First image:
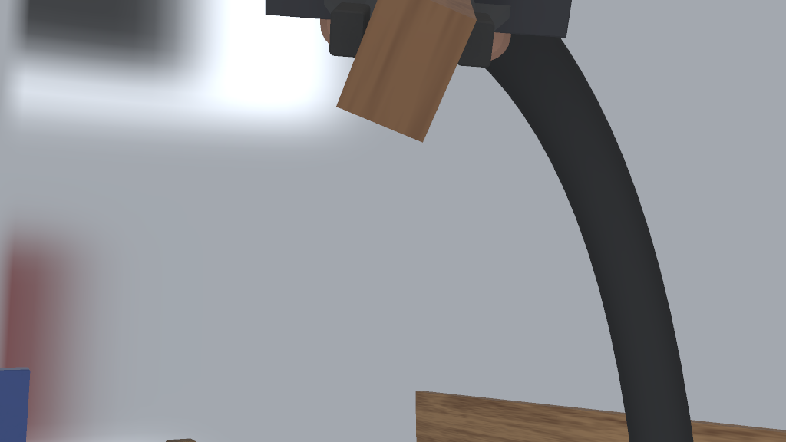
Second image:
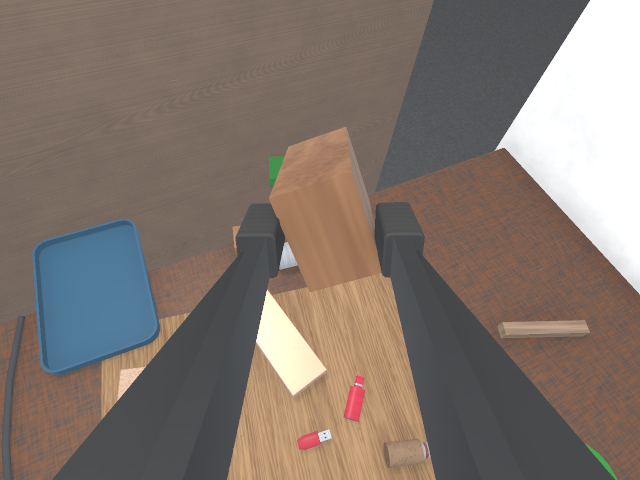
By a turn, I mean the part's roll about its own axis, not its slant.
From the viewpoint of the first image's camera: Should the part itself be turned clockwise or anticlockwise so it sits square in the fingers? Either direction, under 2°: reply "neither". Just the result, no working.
anticlockwise
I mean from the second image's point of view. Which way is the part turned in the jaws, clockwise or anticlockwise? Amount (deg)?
anticlockwise, 18°
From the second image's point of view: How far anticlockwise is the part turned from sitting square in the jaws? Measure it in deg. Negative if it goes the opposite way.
18
